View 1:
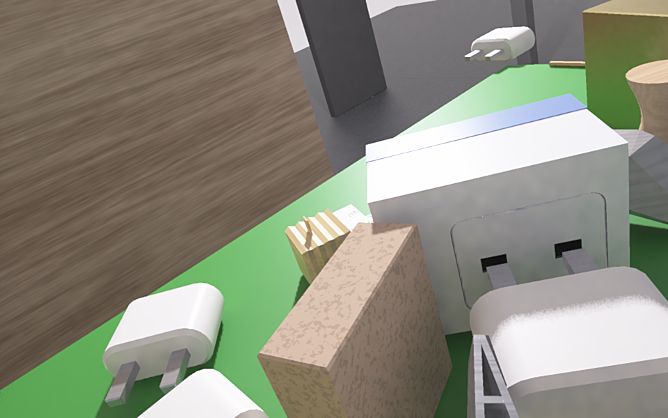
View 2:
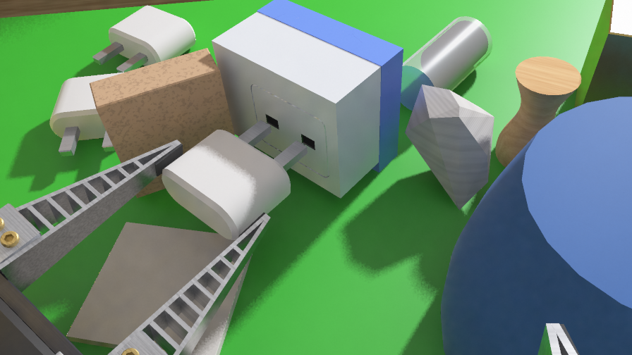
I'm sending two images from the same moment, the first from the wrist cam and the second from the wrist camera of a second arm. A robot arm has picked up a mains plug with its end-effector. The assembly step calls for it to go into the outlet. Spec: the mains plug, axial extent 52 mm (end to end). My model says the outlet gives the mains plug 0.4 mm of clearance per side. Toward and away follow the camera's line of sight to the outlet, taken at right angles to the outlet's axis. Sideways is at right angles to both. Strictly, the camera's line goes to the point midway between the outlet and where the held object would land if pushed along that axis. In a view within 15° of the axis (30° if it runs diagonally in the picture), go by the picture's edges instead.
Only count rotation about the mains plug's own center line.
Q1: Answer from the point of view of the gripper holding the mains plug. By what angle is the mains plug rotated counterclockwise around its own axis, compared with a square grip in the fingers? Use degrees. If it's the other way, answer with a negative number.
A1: 17

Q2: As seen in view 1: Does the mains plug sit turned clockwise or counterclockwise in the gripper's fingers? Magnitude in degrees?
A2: counterclockwise, 17°
